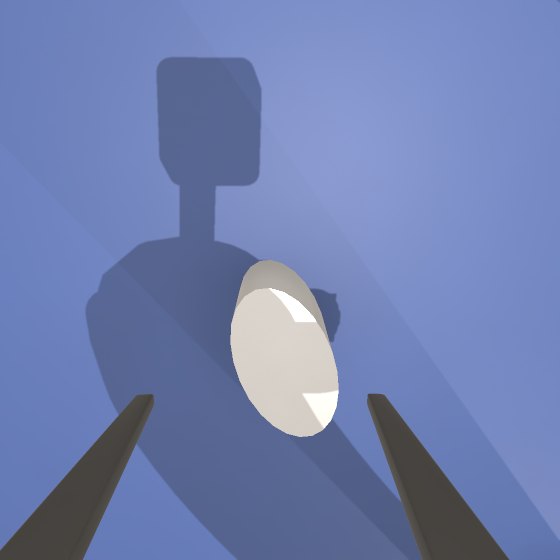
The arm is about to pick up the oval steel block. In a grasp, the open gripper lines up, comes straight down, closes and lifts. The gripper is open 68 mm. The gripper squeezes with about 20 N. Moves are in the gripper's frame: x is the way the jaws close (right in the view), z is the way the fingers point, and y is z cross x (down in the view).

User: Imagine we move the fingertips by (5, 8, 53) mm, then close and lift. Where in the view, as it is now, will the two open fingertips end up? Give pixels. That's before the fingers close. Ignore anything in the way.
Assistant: (200, 347) and (353, 347)

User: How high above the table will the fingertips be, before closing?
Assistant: 22 mm

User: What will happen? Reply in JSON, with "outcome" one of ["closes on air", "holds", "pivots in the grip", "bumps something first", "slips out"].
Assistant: {"outcome": "holds"}

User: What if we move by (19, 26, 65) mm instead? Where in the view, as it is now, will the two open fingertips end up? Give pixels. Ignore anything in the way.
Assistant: (234, 369) and (374, 369)

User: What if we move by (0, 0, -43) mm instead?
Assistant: (99, 512) and (408, 510)
